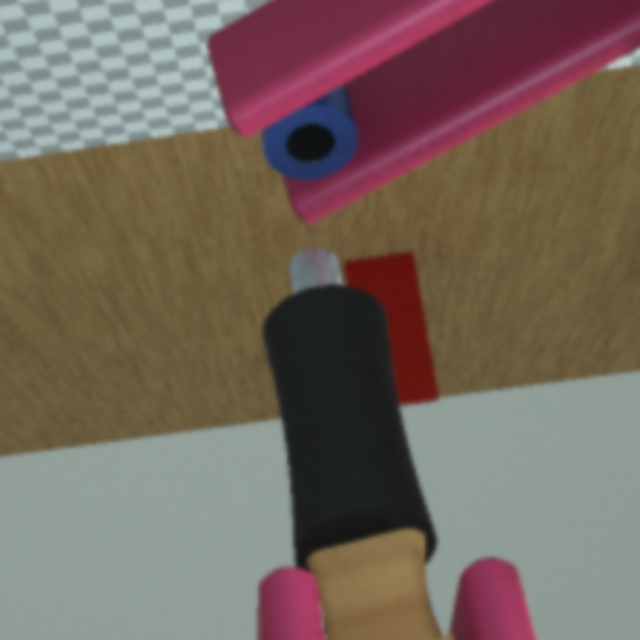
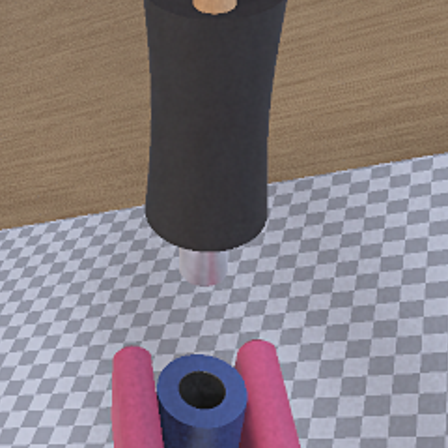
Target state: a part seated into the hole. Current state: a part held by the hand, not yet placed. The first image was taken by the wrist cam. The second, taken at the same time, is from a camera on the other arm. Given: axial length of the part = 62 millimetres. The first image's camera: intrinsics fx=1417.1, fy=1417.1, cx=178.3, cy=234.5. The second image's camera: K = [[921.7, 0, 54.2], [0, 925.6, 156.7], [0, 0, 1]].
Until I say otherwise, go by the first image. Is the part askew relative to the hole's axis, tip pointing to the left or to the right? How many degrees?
left, 1°

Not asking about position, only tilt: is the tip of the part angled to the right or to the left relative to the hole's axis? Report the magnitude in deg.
left, 1°

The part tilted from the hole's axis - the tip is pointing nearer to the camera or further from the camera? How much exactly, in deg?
nearer, 3°

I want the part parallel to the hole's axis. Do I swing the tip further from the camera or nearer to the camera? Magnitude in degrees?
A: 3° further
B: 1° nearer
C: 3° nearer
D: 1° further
A

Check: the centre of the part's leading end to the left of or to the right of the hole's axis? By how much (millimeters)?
left, 2 mm

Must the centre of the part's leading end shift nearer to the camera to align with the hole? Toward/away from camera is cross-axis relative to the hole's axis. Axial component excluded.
yes

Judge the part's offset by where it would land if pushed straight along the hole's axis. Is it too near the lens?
No
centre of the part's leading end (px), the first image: (313, 264)
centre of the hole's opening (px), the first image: (310, 143)
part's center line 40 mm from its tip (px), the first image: (366, 557)
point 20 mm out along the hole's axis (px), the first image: (328, 249)
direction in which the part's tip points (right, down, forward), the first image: [-0.06, -0.70, 0.71]
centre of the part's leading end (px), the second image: (203, 270)
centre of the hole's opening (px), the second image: (202, 389)
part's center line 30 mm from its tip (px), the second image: (211, 63)
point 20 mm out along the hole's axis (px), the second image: (216, 285)
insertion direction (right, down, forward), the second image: [0.01, 0.78, 0.62]
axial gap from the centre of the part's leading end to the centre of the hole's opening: 20 mm
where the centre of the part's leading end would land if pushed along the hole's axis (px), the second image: (190, 374)
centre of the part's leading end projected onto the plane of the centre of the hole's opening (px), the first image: (296, 158)
